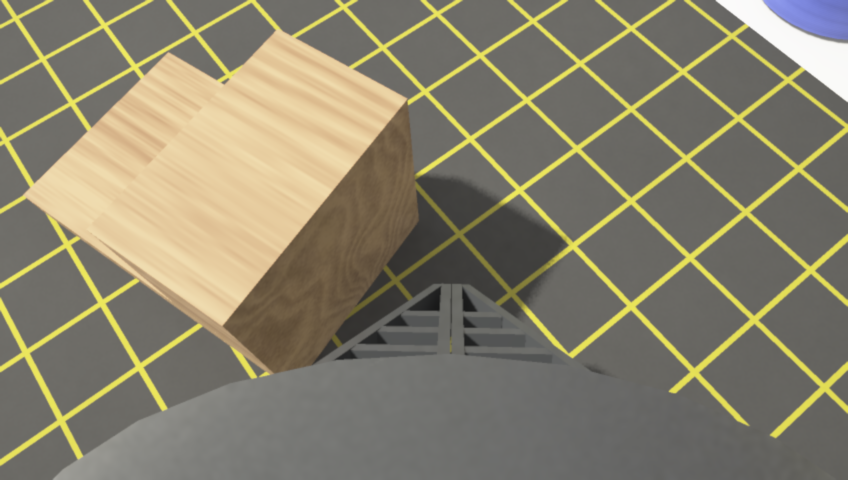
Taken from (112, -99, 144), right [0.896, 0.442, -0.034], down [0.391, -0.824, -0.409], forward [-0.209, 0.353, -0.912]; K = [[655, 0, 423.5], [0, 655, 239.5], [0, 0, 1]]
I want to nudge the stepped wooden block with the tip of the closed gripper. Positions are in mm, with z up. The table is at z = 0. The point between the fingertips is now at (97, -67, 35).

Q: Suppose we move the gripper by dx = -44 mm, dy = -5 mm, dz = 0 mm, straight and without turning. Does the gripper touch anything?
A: Yes.

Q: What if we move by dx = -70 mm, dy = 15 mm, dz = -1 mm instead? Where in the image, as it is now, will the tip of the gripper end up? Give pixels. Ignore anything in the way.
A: (172, 111)

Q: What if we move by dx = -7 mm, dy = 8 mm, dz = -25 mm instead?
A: (437, 303)

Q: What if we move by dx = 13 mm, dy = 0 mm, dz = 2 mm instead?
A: (519, 340)
